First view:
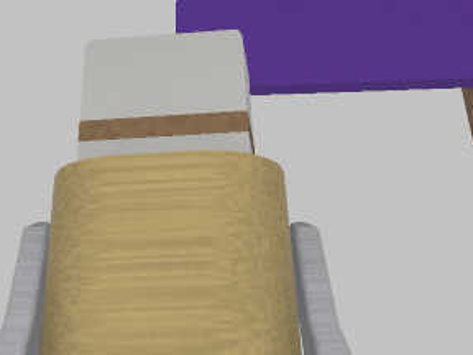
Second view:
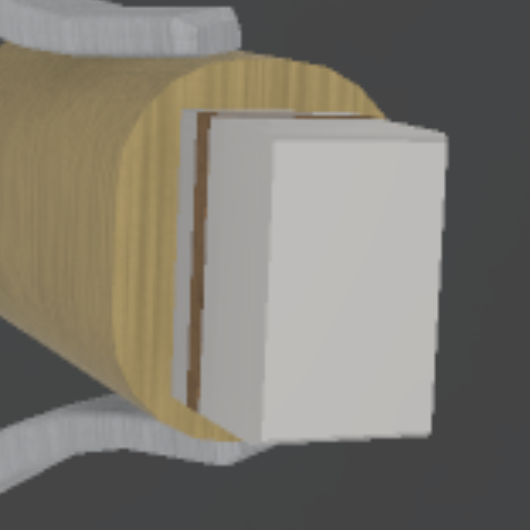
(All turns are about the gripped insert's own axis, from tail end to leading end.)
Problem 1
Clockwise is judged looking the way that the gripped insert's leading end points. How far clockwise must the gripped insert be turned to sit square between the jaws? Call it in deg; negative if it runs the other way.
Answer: 9
